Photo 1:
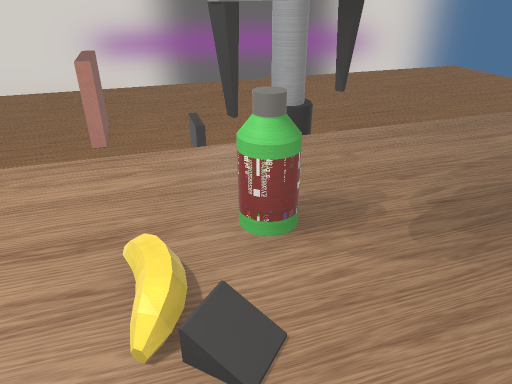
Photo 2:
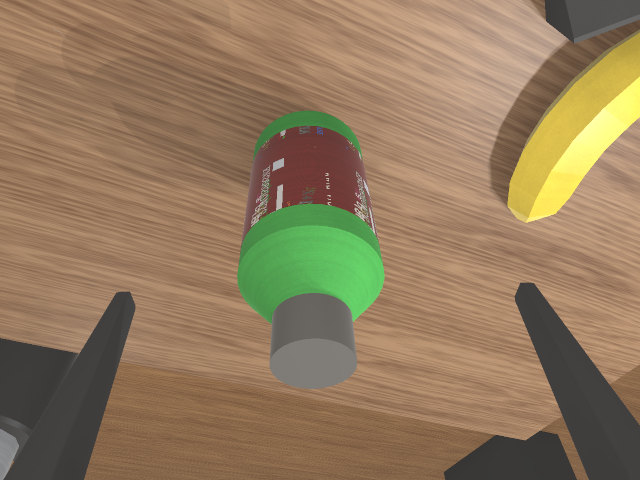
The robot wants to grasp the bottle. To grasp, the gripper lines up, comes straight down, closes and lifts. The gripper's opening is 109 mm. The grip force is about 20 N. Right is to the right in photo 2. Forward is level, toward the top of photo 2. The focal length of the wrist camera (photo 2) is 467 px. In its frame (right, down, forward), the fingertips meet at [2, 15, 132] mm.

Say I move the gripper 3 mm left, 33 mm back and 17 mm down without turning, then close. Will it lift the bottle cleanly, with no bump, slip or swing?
Yes

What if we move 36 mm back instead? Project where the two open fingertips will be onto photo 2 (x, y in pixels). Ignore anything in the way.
[161, 370] and [487, 361]

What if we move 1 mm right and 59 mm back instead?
[180, 406] and [476, 397]

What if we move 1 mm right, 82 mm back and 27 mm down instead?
[201, 377] and [447, 370]

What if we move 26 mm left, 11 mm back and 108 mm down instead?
[143, 141] and [376, 137]
